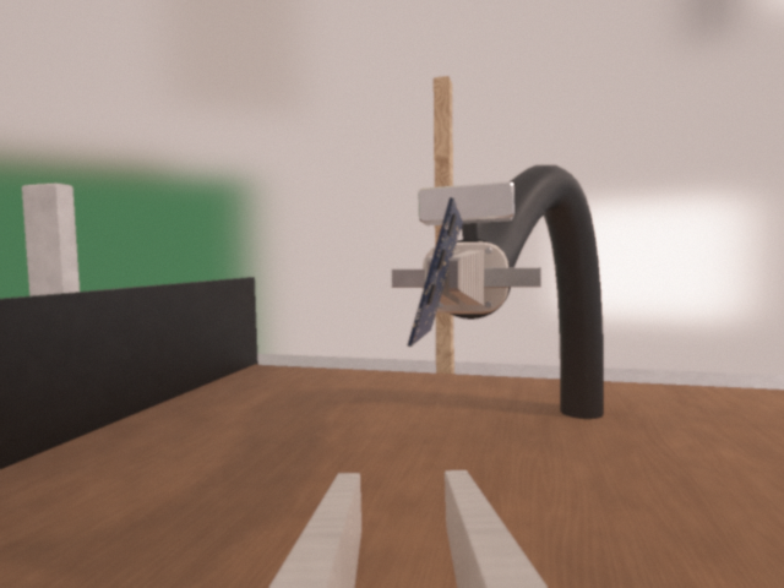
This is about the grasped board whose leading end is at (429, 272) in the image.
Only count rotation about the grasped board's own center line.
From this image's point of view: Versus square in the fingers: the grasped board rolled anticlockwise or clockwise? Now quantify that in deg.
Clockwise, 16 degrees
